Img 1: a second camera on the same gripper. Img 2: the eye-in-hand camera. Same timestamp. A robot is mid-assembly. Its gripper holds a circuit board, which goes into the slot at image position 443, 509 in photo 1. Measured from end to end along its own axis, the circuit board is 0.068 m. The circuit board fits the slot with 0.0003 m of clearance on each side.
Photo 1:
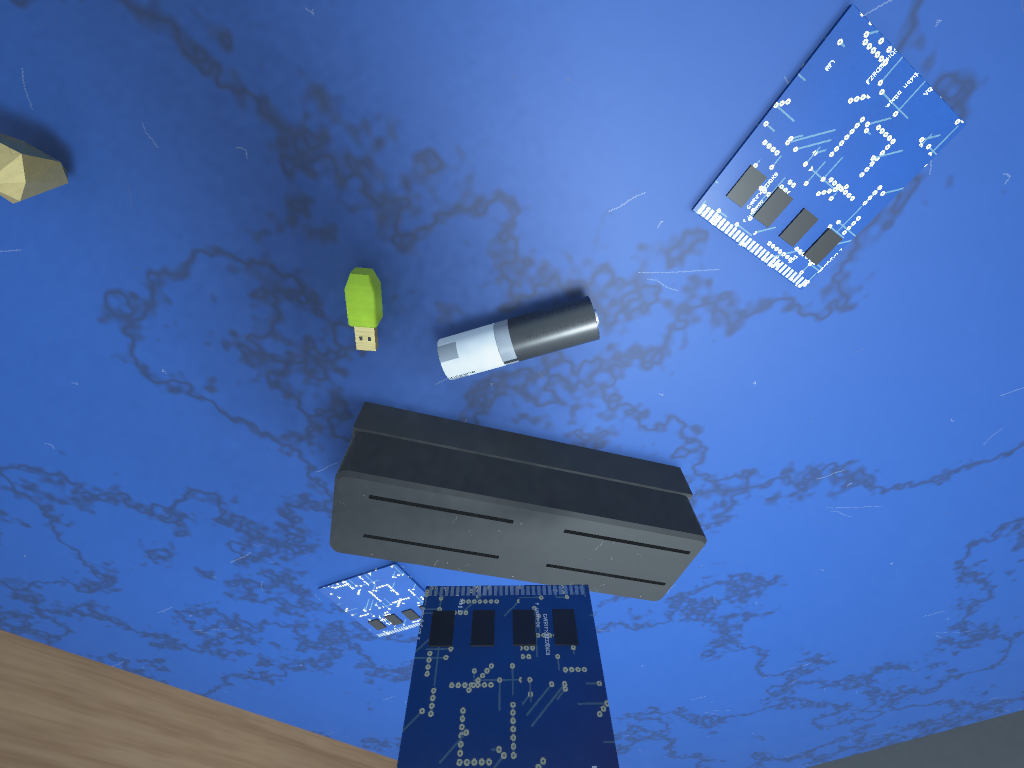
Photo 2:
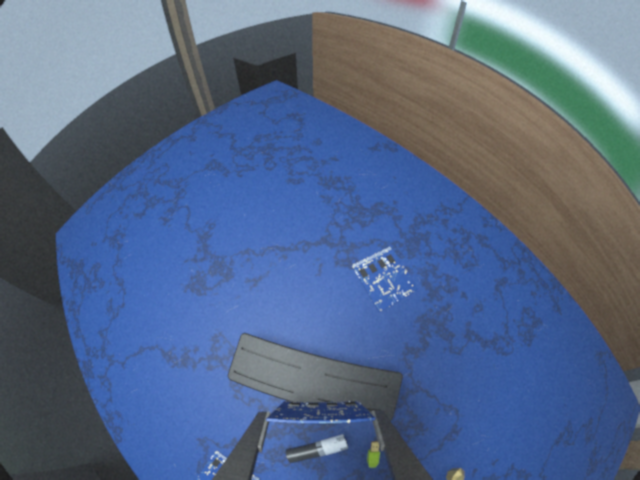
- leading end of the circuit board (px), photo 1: (507, 586)
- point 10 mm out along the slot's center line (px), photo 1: (440, 529)
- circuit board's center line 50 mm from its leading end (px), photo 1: (507, 752)
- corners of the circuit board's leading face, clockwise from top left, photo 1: (428, 585), (585, 584), (585, 586), (429, 588)
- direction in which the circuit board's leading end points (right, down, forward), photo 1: [-0.01, -0.55, 0.84]
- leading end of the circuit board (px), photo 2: (320, 402)
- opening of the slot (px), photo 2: (349, 405)
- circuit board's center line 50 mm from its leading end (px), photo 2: (320, 415)
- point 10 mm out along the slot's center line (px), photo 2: (351, 407)
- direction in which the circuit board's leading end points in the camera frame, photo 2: [-0.01, 0.49, 0.87]
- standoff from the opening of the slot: 29.1 mm
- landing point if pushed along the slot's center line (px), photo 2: (320, 397)
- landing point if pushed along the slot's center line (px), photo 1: (507, 523)
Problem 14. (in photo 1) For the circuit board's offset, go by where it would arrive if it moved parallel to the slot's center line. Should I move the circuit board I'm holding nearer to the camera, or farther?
I should move it nearer.
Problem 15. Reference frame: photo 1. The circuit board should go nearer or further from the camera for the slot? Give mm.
Nearer, 6.6 mm.
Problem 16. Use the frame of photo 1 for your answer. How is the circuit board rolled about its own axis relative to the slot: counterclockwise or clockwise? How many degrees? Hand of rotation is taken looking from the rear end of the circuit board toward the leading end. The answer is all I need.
counterclockwise, 15°
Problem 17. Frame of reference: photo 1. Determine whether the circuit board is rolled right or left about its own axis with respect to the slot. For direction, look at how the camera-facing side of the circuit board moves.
left
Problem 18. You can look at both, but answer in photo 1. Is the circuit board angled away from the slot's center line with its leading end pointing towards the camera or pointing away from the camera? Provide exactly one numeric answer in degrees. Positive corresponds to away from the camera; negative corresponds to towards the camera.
0
